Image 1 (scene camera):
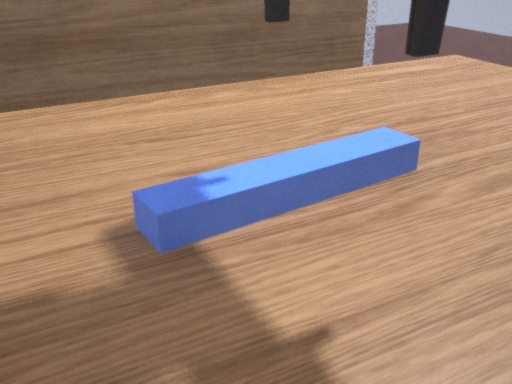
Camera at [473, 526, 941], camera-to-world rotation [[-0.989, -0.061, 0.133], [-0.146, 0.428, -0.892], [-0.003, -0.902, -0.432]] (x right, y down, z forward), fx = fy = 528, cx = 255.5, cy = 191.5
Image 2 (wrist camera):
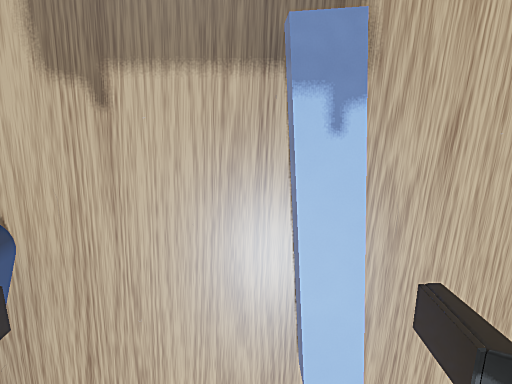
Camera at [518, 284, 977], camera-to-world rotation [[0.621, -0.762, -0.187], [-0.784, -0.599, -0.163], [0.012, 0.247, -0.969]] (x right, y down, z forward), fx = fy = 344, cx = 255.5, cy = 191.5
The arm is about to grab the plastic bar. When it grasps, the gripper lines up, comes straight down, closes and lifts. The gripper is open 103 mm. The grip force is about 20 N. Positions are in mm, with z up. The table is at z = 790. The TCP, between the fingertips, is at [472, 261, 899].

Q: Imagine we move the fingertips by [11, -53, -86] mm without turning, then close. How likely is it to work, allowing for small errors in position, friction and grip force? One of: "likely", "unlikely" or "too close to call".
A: too close to call
